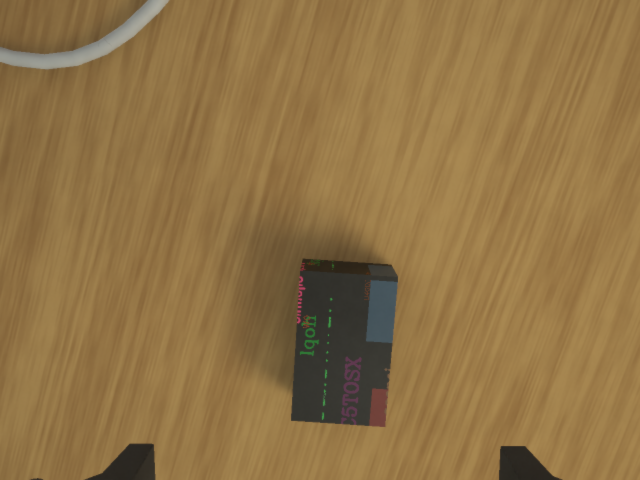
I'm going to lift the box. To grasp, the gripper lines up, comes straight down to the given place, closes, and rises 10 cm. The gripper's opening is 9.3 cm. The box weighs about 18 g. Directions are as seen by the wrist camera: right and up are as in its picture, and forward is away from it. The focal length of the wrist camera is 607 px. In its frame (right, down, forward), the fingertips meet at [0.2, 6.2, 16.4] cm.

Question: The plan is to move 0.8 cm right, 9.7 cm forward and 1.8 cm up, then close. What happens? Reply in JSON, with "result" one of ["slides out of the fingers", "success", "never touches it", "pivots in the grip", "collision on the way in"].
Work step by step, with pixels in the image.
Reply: Open fingertips: [234, 341] and [450, 342]
Their height above the table: 2.2 cm
Way in: clear.
The fingers overlap it by 0.5 cm from their tips.
Width at the pads: 4.1 cm
Once gripped, the pads press on it head-on.
Weight: about 18 g
Center of mass: [342, 340], 0.2 cm horizontally from the middle of where it's gripped
The pads can hold that.
Answer: {"result": "success"}

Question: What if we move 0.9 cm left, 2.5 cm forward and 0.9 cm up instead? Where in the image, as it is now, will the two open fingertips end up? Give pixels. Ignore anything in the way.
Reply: [149, 408] and [447, 409]

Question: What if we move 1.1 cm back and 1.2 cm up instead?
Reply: [143, 437] and [511, 440]

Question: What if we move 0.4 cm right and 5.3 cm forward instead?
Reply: [205, 412] and [465, 414]
